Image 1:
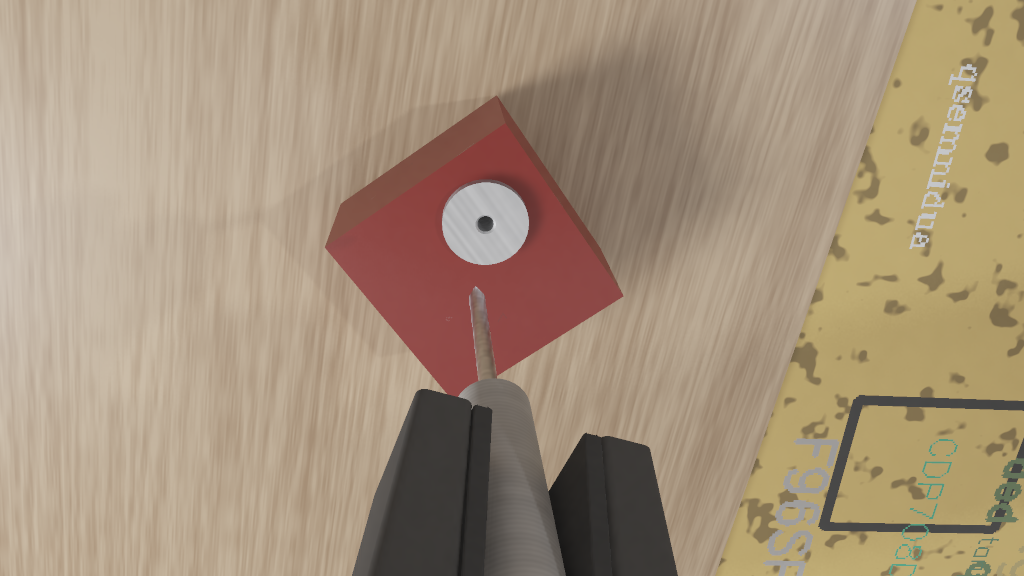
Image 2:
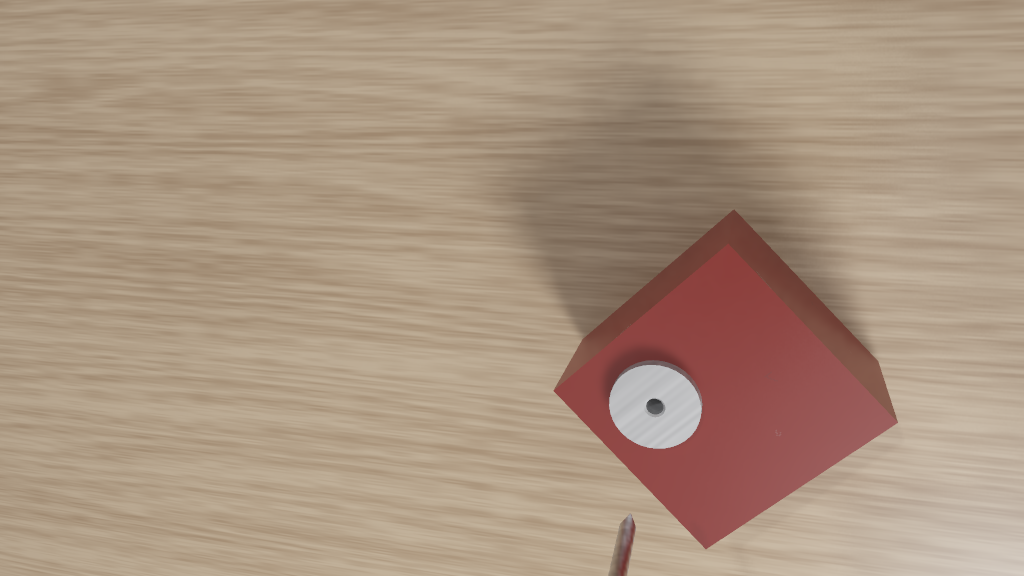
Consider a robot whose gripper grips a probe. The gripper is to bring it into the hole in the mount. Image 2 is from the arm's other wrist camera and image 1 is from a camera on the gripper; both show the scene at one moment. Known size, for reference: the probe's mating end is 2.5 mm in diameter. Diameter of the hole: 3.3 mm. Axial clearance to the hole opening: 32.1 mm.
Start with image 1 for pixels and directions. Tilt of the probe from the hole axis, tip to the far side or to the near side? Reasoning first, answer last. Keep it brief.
If it were straight, the probe would be seen about 23° from end-on
It's seen about 26° from end-on
Its tail end leans 26 - 23 = 3° to the far side, so its tip points to the near side
Answer: near side
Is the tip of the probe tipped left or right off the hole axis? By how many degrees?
1 degree left
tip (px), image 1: (475, 287)
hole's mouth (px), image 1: (485, 224)
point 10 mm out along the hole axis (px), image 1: (488, 241)
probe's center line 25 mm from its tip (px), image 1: (486, 367)
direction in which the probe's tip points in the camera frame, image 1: [-0.10, -0.43, 0.90]
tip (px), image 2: (630, 514)
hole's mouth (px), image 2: (654, 407)
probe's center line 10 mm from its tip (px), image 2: (622, 551)
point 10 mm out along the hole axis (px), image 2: (647, 431)
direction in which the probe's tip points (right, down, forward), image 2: [0.24, -0.27, 0.93]
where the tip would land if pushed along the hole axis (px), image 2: (655, 422)
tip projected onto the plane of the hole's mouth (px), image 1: (469, 223)
